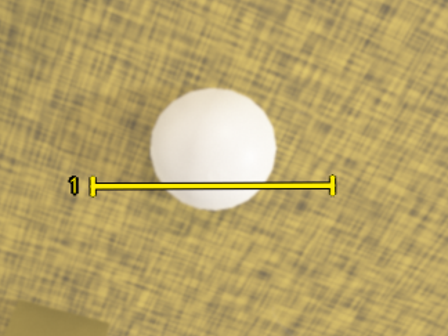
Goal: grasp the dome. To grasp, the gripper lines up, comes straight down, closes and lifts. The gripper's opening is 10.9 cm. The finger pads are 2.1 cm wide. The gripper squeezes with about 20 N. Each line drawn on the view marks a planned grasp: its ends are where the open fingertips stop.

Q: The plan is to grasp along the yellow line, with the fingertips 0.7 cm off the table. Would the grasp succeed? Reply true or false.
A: true
